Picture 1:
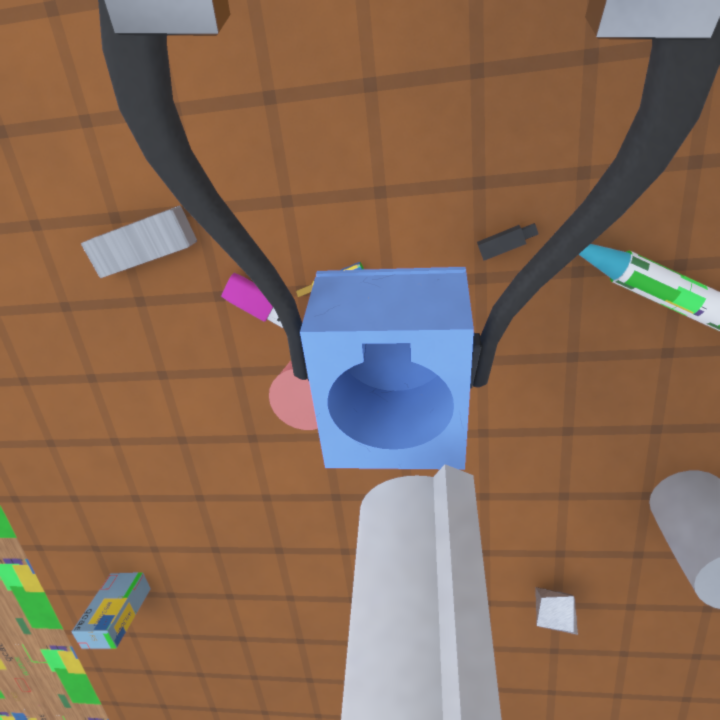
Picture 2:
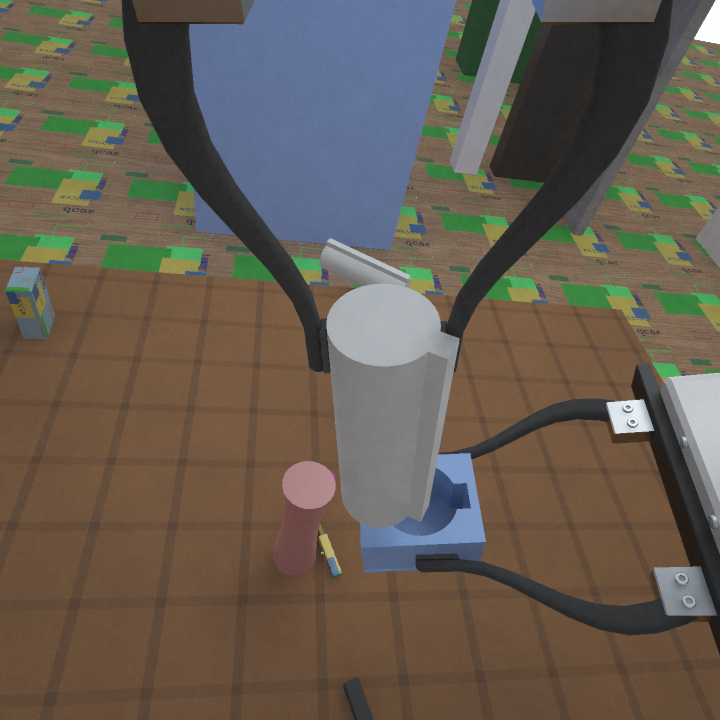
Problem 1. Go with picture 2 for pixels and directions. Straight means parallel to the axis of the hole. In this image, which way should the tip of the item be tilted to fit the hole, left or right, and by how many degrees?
Right, 2 degrees
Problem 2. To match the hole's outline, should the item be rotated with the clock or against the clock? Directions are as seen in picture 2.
against
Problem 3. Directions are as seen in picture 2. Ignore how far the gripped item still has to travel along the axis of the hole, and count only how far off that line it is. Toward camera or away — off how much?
8.4 mm toward the camera.
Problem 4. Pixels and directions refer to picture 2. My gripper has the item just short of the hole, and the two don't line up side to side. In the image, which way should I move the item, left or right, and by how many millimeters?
Right, 16.2 mm
